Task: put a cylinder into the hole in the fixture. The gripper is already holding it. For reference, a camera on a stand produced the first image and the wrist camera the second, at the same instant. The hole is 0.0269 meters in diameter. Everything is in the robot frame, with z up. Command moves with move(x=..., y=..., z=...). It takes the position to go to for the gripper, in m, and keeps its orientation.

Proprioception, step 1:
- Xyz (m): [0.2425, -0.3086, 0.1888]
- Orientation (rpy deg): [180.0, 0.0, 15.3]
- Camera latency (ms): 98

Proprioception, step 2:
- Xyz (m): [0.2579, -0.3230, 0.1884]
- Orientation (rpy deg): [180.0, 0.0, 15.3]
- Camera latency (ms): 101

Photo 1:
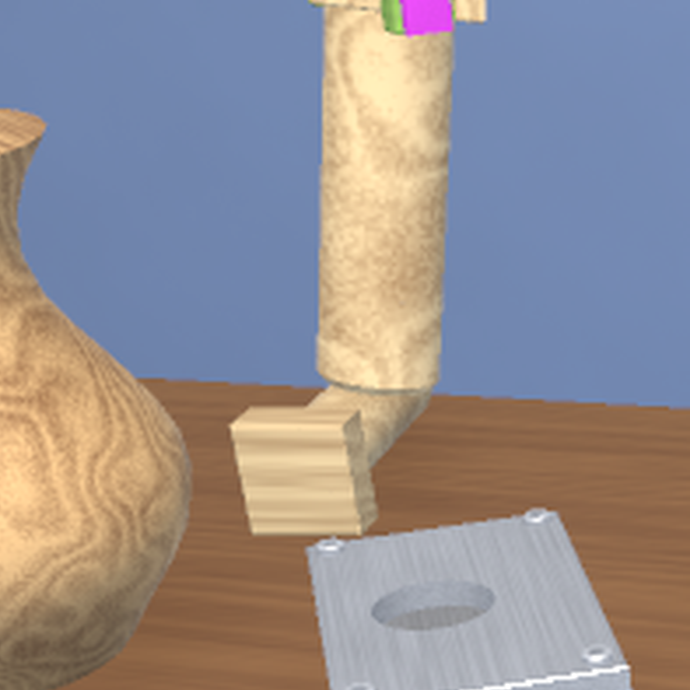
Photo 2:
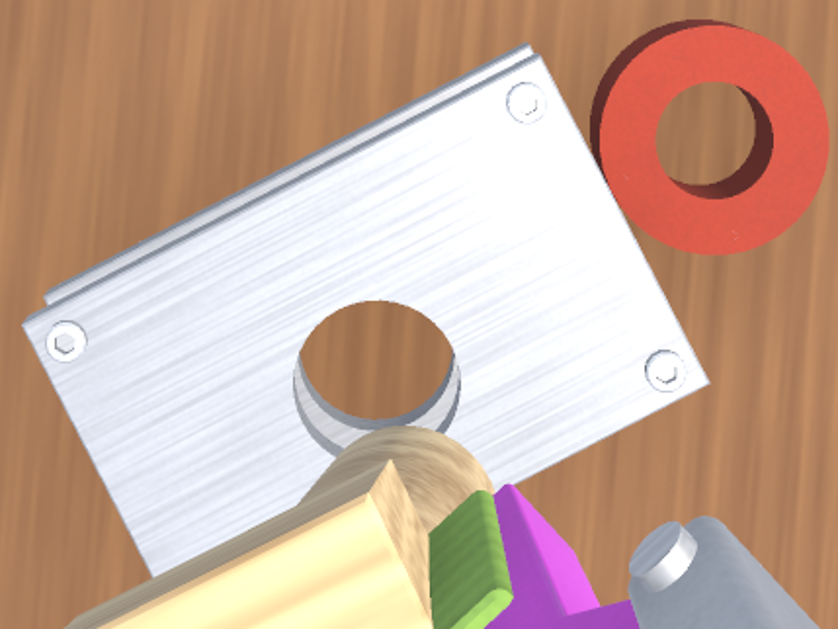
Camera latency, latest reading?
101 ms

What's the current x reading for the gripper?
0.2579 m

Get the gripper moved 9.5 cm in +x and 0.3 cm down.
move(x=0.3529, y=-0.3230, z=0.1854)
